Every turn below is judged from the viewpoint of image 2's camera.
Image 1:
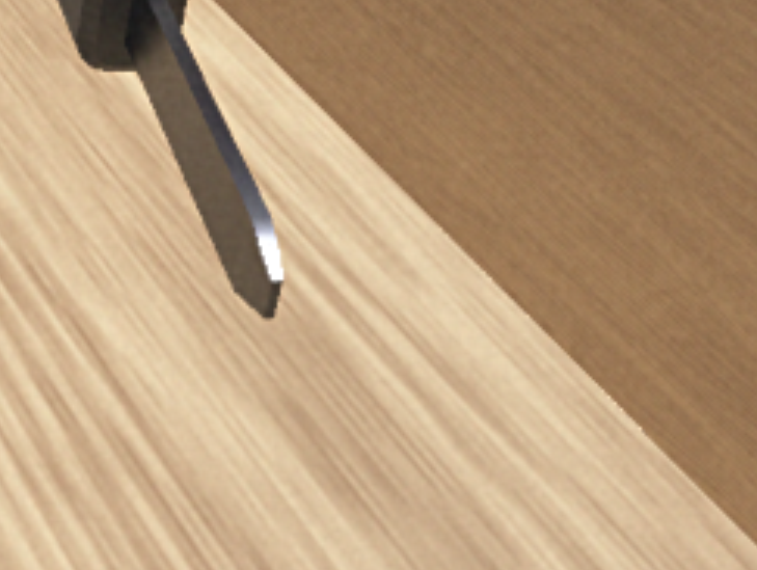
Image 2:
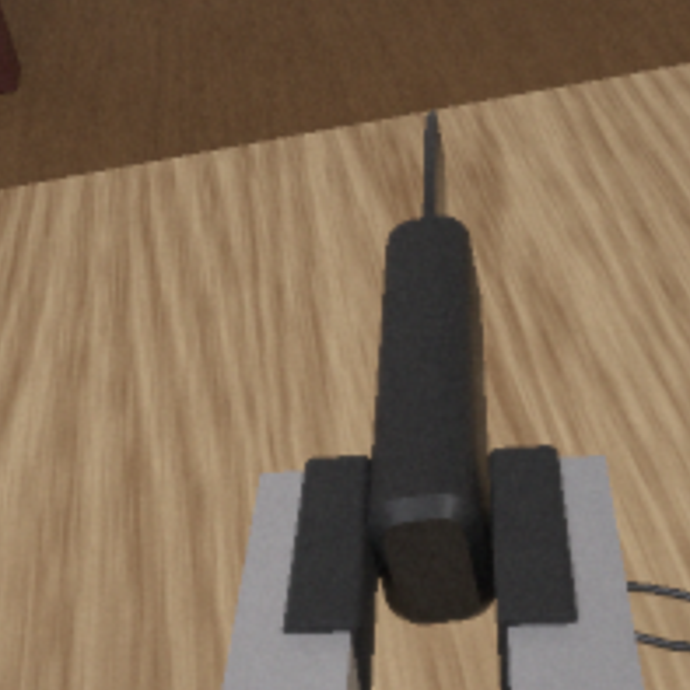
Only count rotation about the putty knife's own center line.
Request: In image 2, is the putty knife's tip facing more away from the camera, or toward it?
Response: away
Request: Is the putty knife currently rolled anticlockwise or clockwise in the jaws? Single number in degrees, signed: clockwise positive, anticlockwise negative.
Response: -6.3
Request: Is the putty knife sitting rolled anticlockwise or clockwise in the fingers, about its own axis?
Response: anticlockwise
